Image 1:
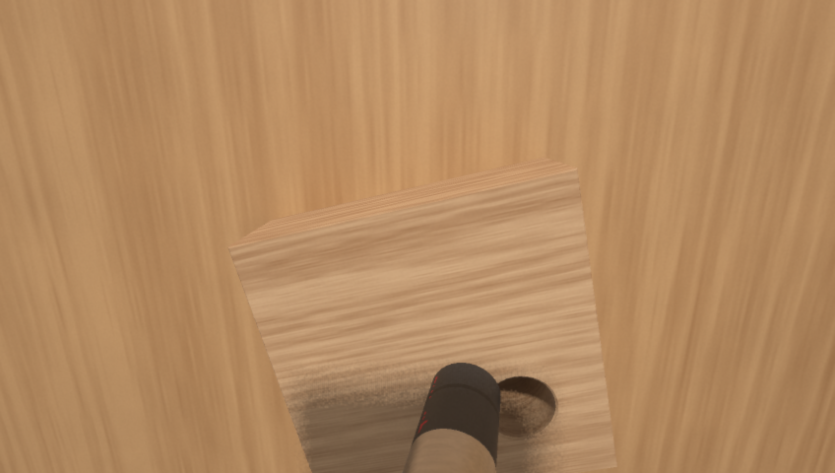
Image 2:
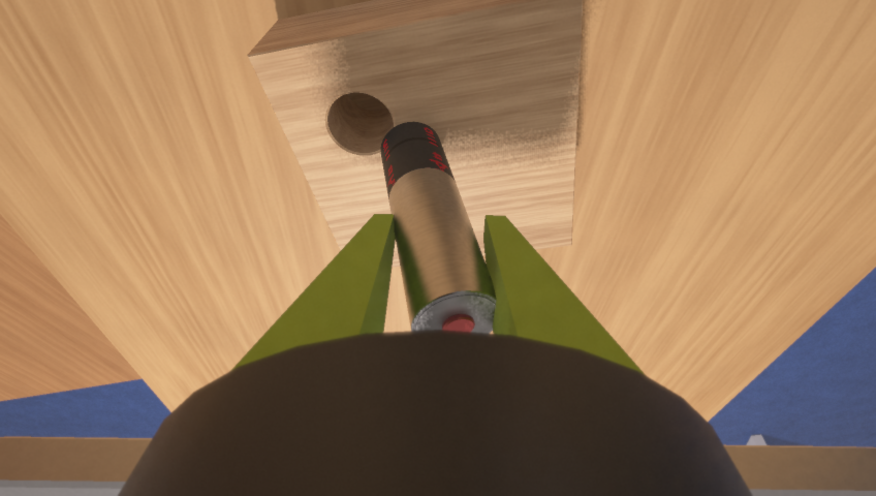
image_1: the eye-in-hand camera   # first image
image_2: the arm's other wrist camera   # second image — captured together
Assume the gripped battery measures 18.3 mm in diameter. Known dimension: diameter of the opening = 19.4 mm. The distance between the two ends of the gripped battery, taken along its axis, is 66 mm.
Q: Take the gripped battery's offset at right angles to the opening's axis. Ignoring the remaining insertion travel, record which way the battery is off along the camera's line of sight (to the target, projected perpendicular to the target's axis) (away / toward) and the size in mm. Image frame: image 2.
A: Away, 3.1 mm
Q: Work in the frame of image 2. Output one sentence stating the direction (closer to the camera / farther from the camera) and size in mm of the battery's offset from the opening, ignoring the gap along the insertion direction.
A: The battery is 3.1 mm farther from the camera.
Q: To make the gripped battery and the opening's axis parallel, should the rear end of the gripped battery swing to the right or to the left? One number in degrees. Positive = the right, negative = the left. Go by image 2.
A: -11
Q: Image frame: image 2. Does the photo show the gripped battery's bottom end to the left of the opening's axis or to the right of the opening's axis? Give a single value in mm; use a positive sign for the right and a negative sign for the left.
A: 15.8
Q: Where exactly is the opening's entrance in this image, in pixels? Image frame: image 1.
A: (519,409)
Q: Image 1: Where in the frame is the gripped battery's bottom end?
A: (465,392)
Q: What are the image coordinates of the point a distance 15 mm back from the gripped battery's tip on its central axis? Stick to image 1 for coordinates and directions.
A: (457,433)
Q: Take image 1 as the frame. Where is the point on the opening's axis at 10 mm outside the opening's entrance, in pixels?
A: (527,436)
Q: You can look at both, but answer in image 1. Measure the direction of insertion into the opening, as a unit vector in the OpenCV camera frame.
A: [0.04, -0.27, 0.96]
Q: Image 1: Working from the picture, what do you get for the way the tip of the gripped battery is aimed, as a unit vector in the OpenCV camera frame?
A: [0.23, -0.27, 0.93]
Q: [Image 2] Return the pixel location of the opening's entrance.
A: (360,125)
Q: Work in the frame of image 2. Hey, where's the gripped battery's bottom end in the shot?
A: (410,149)
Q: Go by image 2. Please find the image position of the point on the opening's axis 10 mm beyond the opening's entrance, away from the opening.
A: (355,143)
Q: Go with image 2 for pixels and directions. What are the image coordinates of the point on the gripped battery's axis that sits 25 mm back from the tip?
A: (424,199)
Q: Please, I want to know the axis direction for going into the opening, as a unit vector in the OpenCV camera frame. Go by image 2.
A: [0.01, -0.69, 0.72]
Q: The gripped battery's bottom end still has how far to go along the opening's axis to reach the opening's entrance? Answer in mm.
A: 1.7 mm
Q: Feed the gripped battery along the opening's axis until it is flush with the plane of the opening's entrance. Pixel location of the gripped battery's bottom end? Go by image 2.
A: (411,146)
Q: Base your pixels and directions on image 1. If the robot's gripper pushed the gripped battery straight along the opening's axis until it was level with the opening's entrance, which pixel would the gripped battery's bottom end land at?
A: (465,388)
